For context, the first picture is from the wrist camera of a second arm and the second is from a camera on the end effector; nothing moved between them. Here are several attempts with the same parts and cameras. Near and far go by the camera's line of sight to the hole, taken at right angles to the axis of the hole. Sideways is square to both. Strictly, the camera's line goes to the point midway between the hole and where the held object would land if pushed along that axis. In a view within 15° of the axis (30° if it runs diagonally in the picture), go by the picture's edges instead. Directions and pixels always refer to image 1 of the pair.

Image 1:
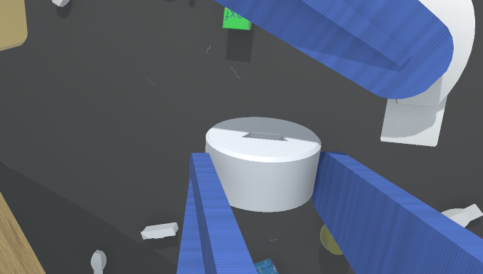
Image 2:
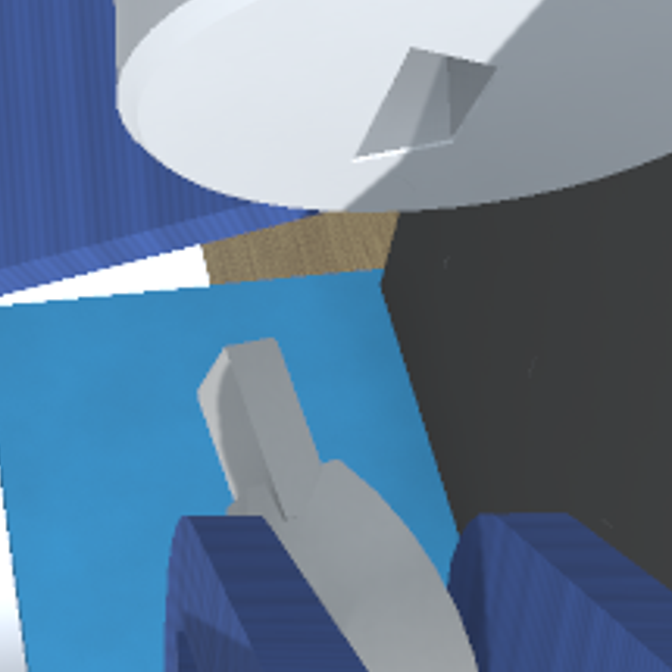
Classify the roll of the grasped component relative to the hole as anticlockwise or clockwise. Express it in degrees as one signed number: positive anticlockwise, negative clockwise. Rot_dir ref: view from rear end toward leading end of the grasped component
-2.9
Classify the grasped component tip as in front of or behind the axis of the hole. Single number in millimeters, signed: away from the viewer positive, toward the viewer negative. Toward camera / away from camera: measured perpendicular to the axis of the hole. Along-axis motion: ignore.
0
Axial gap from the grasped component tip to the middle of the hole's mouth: 3 mm

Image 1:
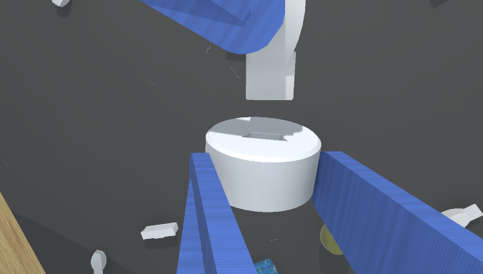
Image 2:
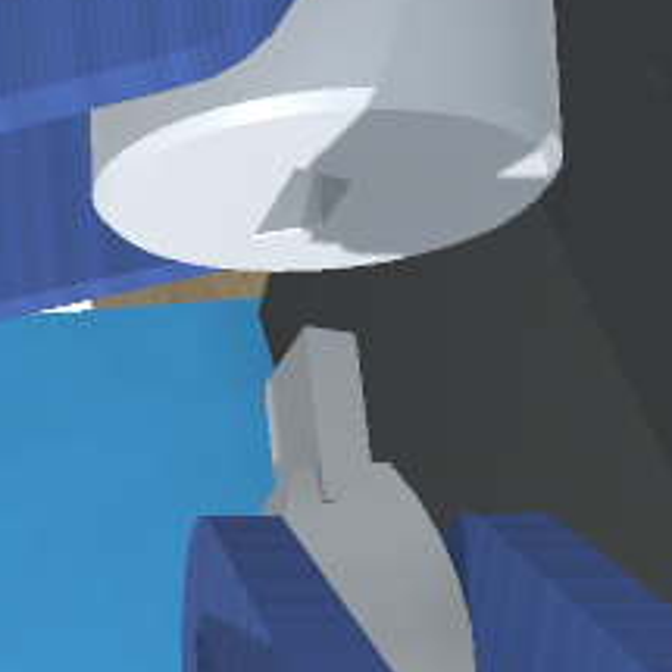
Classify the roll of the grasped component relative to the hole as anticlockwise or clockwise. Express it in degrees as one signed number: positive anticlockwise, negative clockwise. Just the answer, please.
-0.5
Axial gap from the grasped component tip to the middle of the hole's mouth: 11 mm

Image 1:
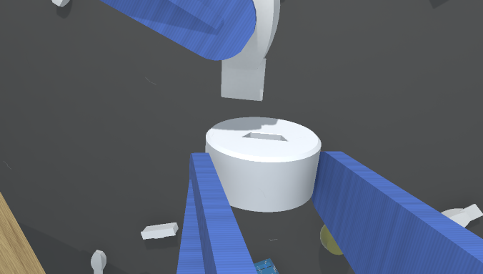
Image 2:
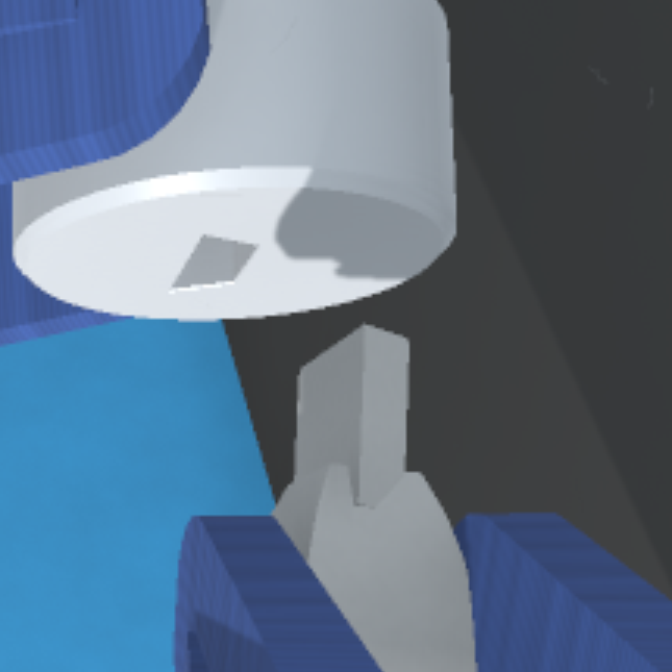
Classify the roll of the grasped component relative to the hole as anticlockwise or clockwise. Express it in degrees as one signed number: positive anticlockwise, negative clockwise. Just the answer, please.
-5.6
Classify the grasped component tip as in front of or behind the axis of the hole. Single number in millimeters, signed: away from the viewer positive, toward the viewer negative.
9
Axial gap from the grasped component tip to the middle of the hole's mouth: 9 mm

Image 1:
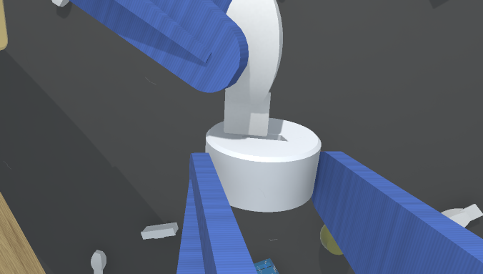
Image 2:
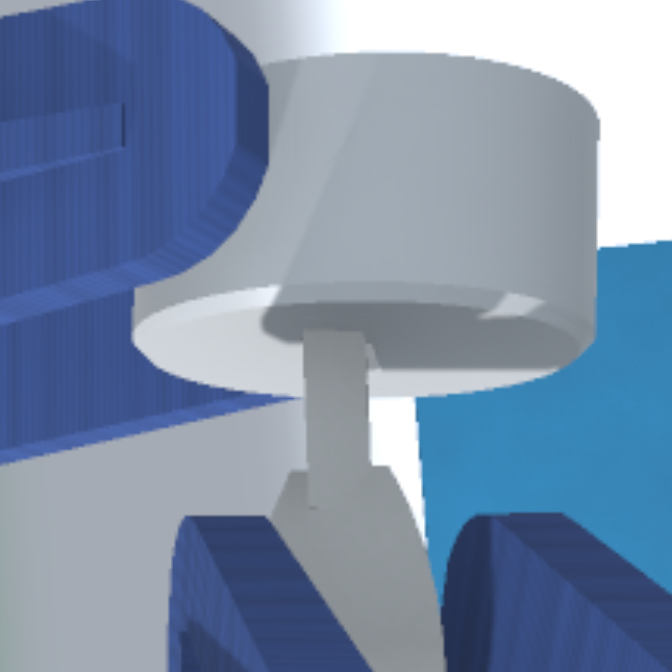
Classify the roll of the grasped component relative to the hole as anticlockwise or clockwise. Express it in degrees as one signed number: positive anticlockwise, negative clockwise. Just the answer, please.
-3.0
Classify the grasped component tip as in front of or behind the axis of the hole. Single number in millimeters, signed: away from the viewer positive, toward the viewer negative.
0
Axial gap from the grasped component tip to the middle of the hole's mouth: 1 mm
